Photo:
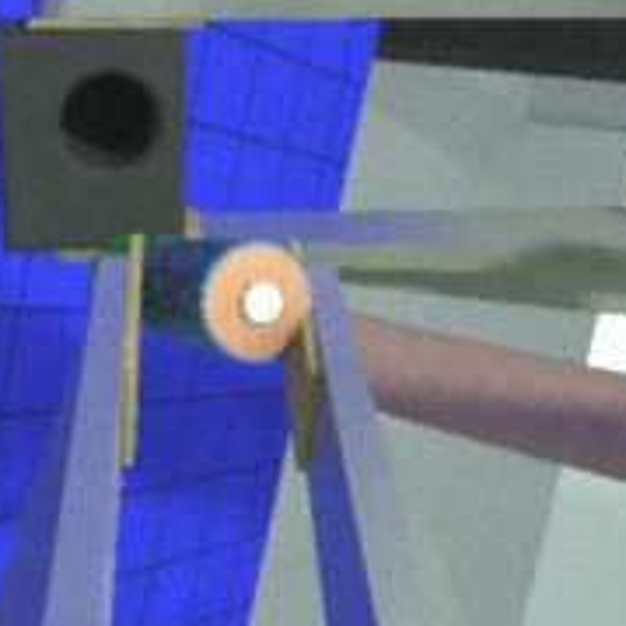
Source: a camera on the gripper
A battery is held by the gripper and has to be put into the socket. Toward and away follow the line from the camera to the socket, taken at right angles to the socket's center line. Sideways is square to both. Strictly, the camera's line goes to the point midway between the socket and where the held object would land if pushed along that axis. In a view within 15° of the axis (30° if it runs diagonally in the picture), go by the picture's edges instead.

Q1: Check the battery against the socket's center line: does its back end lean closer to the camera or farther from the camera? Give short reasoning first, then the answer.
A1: Tip at (131, 278)
50 mm back along its center line: (258, 302)
If it were straight, that would be at (183, 422)
The difference has a component of 71.5 px closer to the camera
At about 7.7 px/mm, that's 71.5 / 7.7 = 9.3 mm
Its back end leans asin(9.3 / 50) = 11° that way, so its tip points farther from the camera
So: Closer

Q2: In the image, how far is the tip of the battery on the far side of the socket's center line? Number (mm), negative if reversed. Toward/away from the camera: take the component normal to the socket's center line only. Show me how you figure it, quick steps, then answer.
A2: Tip at (131, 278), socket at (109, 124)
Gap along the axis ≈ 3.1 mm
Pushed straight in, it lands at (128, 272)
Its miss has a component of 143.8 px farther from the camera
Scale that way ≈ 5.99 px/mm
Offset = 143.8 / 5.99 = 24.0 mm
So: 24.0

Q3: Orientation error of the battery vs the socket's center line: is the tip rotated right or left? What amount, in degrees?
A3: Left, 16°
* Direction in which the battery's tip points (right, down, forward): [-0.28, -0.06, 0.96]
